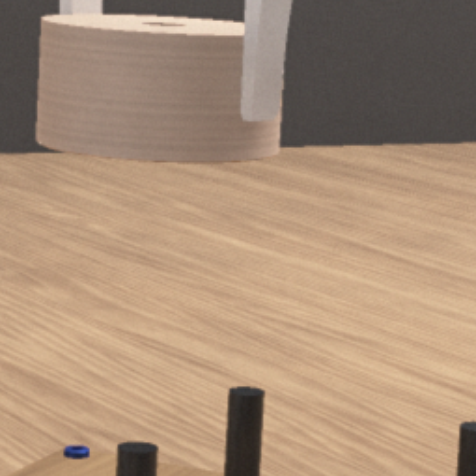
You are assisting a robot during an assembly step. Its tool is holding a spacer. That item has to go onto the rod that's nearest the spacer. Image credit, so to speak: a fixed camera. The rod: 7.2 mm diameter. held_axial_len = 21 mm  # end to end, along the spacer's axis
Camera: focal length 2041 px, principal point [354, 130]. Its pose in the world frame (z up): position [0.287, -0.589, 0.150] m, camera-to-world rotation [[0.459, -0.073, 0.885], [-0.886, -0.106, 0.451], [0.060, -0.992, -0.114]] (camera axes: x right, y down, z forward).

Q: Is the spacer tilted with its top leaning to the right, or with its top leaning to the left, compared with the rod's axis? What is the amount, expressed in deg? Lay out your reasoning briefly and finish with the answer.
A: Lower end at [158, 146]
20 mm back along its center line: [163, 31]
If it were straight, that would be at [163, 31]
The difference has a component of 0.1 px to the right
At about 5.84 px/mm, that's 0.1 / 5.84 = 0.0 mm
Its top leans asin(0.0 / 20) = 0° that way
=> 0°
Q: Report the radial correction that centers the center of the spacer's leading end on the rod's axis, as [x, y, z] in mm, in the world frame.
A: [-2.9, -0.7, 0.0]
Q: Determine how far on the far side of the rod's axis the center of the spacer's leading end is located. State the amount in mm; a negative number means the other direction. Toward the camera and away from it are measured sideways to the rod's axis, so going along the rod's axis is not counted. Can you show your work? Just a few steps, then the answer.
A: Lower end at [158, 146], rod at [137, 446]
Gap along the axis ≈ 52.7 mm
Pushed straight on, it lands at [143, 442]
Its miss has a component of 4.3 px further from the camera
Scale that way ≈ 1.55 px/mm
Offset = 4.3 / 1.55 = 2.8 mm
=> 2.8
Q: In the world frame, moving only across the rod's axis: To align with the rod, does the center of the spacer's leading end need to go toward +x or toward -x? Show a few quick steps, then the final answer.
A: Move to the right ≈ -0.9 mm, along [0.54, -0.84, 0.00]
Move further from the camera ≈ -2.8 mm, along [0.84, 0.54, 0.00]
x: -0.9 × 0.54 + -2.8 × 0.84 = -2.8 mm
=> -x
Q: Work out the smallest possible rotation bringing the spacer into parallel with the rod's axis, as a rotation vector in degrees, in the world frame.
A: [0, 0, 0]
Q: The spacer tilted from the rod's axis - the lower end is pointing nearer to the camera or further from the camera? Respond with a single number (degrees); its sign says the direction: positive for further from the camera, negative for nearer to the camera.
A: 0
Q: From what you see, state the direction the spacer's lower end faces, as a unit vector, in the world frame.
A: [0.00, 0.00, -1.00]
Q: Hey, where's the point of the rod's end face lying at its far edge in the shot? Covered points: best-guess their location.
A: [138, 441]
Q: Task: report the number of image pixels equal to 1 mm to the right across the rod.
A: 5.7
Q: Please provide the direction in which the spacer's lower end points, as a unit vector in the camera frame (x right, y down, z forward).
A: [-0.06, 0.99, 0.11]
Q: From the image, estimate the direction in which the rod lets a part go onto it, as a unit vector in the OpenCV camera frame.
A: [-0.06, 0.99, 0.11]
